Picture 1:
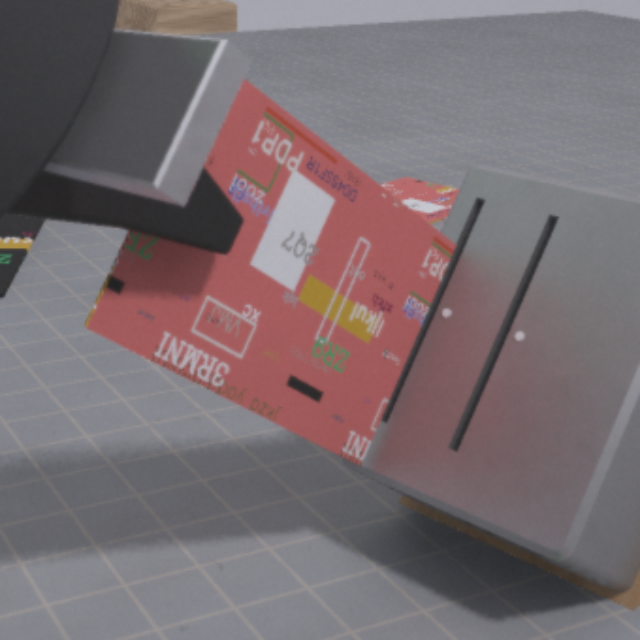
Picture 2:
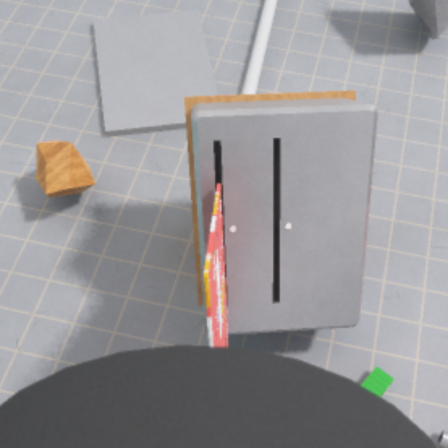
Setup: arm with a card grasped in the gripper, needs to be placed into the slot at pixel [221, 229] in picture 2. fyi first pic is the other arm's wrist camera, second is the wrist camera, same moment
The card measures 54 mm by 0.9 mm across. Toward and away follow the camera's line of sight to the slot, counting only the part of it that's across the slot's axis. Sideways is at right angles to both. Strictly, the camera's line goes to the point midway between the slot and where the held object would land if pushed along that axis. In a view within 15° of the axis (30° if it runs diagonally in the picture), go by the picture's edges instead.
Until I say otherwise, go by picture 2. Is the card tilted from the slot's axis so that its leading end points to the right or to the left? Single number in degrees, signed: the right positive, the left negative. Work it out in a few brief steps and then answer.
Leading end at [223, 265]
50 mm back along its center line: [219, 326]
If it were straight, that would be at [234, 326]
The difference has a component of 14.6 px to the left
At about 3.77 px/mm, that's 14.6 / 3.77 = 3.9 mm
Its rear end leans asin(3.9 / 50) = 4° that way, so its leading end points to the right
So: 4

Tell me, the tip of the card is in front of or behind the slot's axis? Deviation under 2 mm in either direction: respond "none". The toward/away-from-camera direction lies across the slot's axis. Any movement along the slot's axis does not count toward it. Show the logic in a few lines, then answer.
Picture 2: leading end at [223, 265], slot at [221, 229]
Picture 1: leading end at [408, 354], slot at [432, 308]
Let g be the gap along the axis, d the offset away from picture 2's camera, and s the offset to the right in picture 2
s ≈ -1.5 mm
In picture 2 it looks 11.8 mm out along the axis: 0.26 g + 0.96 d + 0.01 s = 11.8
In picture 1 it looks -1.9 mm out along the axis: 0.56 g - 0.34 d - 0.75 s = -1.9
Solving: g = 1.8 mm, d = 11.8 mm
So: behind

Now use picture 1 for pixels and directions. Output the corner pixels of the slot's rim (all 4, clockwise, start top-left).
[476, 197], [485, 199], [386, 423], [378, 419]

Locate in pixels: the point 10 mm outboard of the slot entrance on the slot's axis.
[411, 292]

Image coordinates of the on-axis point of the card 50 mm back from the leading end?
[272, 267]

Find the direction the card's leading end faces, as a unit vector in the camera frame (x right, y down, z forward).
[0.64, 0.39, 0.66]

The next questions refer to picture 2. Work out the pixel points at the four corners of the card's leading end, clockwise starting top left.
[217, 188], [220, 187], [228, 332], [225, 332]

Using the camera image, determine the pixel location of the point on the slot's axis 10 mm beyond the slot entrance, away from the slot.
[222, 237]

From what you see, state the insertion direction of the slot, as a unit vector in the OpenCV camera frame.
[-0.08, -0.49, 0.87]

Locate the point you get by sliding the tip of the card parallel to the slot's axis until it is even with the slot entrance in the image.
[222, 263]

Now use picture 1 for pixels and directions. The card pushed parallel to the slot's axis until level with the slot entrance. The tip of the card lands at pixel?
[411, 356]
